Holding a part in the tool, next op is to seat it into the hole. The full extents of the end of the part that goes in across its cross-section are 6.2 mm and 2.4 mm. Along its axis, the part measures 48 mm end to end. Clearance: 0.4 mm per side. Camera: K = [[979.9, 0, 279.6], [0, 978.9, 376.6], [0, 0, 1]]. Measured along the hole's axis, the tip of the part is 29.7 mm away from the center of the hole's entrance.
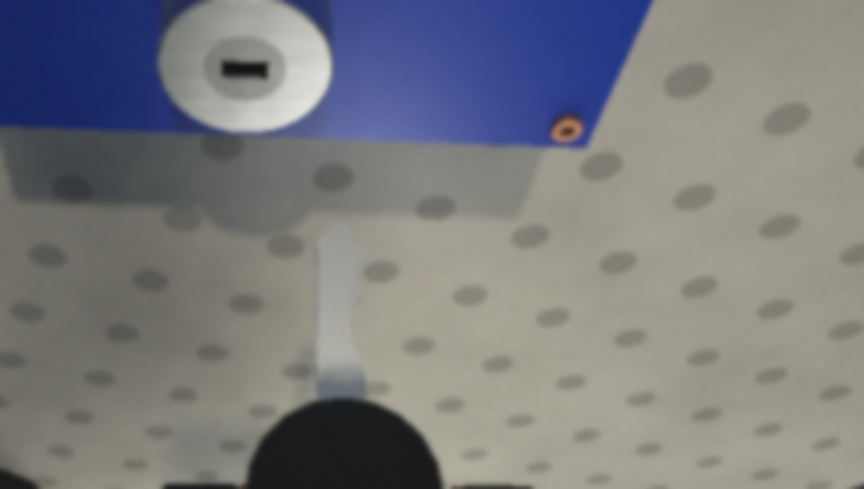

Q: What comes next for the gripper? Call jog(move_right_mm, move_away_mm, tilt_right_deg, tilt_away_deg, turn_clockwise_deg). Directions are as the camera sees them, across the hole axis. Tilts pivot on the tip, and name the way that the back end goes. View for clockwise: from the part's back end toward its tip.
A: jog(-12.9, -0.4, 1, -16, 2)
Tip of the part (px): [339, 225]
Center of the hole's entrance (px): [245, 69]
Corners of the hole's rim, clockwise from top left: [221, 60], [269, 62], [268, 78], [221, 76]
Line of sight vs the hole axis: 42°
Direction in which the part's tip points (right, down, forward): [0.00, -0.97, 0.25]
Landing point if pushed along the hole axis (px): [332, 70]
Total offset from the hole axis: 0.013 m
